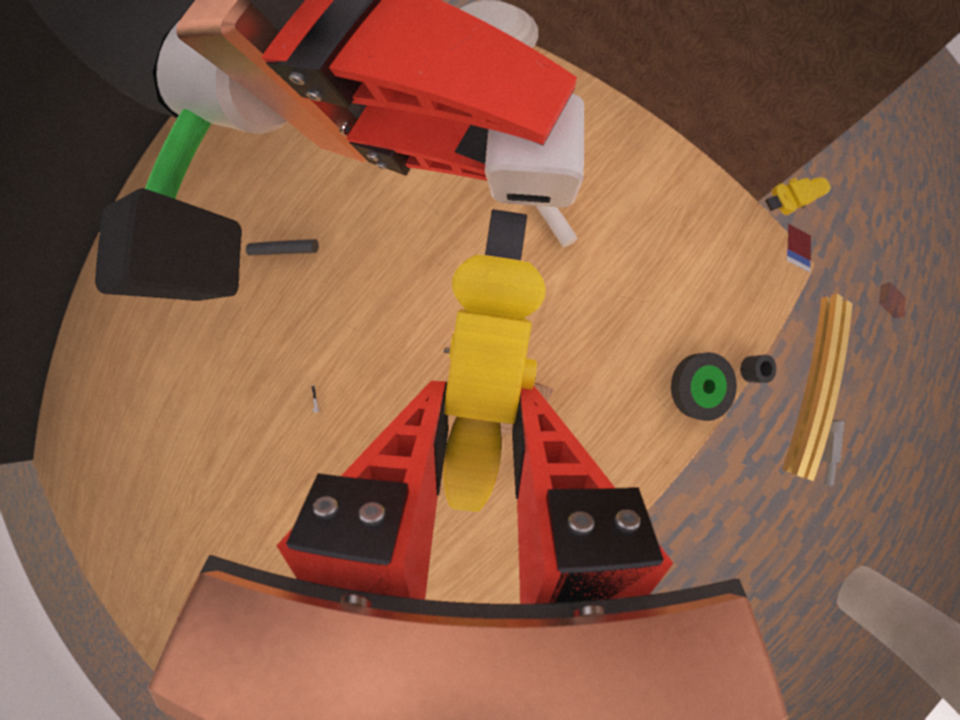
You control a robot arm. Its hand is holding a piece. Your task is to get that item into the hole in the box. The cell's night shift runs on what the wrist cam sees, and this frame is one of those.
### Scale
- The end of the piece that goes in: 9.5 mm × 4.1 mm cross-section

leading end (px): (509, 212)
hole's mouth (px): (528, 198)
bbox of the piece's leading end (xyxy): [492, 208, 527, 216]
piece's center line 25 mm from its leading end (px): (495, 305)
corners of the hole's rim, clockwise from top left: (508, 194), (548, 196), (547, 202), (509, 199)
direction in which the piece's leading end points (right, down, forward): [0.14, -0.97, -0.18]
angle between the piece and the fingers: 71.9°
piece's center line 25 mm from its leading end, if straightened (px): (502, 306)
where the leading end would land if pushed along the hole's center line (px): (510, 202)
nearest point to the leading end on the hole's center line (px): (527, 208)

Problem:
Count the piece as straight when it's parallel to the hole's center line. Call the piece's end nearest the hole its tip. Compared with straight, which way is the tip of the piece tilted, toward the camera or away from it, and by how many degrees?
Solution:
Toward the camera, 4.9°

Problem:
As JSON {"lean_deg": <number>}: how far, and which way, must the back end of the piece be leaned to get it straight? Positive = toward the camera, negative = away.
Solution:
{"lean_deg": 4.9}

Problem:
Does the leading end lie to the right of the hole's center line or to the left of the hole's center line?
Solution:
left

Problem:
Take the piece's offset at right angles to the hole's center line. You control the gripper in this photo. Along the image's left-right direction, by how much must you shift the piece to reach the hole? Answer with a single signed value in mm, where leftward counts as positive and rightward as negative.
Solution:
-4.7 mm

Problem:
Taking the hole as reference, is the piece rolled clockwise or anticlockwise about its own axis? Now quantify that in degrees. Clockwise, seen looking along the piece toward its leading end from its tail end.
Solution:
5.7° clockwise

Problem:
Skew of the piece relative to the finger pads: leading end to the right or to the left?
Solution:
right

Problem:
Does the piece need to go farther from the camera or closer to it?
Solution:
Closer to the camera, by 4.9 mm.

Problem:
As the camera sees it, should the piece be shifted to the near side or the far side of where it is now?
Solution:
the near side
